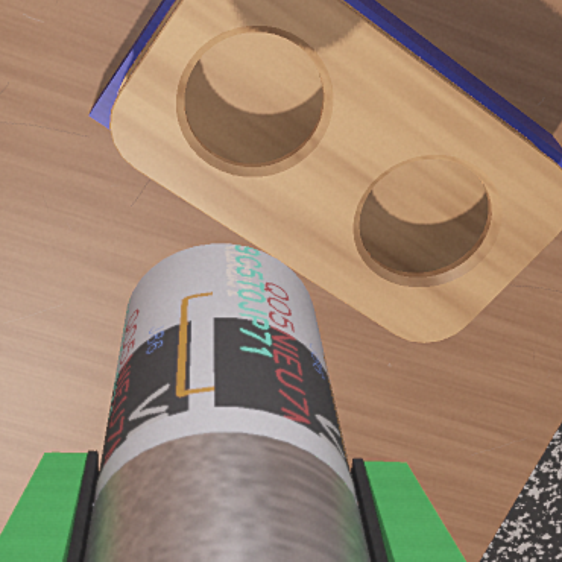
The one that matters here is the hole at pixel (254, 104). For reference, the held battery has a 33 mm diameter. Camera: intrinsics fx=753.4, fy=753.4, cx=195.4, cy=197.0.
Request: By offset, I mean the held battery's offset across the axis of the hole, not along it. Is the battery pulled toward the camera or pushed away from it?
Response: pushed
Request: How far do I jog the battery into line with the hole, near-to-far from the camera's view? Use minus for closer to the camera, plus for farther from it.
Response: -17.8 mm
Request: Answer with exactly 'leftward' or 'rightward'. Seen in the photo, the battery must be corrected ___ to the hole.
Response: rightward
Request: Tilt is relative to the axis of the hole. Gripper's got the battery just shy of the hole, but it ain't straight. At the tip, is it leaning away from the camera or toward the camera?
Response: Toward
